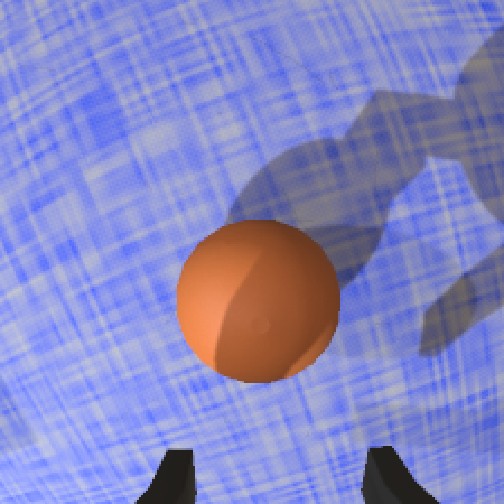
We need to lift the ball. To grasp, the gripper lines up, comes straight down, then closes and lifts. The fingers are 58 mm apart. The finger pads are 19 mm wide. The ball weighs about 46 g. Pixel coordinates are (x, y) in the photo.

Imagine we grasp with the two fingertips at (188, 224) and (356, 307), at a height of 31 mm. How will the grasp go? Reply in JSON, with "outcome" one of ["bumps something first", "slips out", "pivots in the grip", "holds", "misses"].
{"outcome": "holds"}
